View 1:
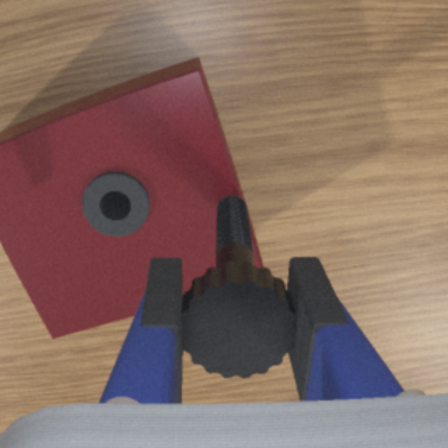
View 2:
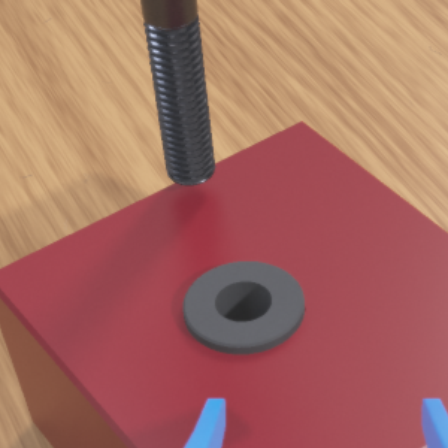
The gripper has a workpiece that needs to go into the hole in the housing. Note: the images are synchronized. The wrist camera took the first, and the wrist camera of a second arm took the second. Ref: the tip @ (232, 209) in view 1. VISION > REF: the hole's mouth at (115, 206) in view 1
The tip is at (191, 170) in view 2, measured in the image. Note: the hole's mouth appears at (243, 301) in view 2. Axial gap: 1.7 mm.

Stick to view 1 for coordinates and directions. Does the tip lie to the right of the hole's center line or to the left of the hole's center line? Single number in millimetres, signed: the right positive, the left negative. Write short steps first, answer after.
Tip at (232, 209), hole at (115, 206)
Gap along the axis ≈ 1.7 mm
Pushed straight in, it lands at (231, 207)
Its miss has a component of 116.6 px to the right
Scale that way ≈ 3.15 px/mm
Offset = 116.6 / 3.15 = 37.0 mm
Answer: 37.0
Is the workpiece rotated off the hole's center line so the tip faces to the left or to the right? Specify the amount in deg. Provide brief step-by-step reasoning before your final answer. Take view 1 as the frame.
Tip at (232, 209)
50 mm back along its center line: (236, 288)
If it were straight, that would be at (246, 288)
The difference has a component of 10.6 px to the left
At about 4.32 px/mm, that's 10.6 / 4.32 = 2.5 mm
Its back end leans asin(2.5 / 50) = 3° that way, so its tip points to the right
Answer: Right, 3°
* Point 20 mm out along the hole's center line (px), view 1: (105, 231)
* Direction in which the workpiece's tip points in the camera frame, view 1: [0.04, -0.51, 0.86]
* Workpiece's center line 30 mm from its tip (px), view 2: (173, 40)
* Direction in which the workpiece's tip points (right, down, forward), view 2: [0.02, 0.61, 0.79]
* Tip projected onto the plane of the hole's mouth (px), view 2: (192, 177)
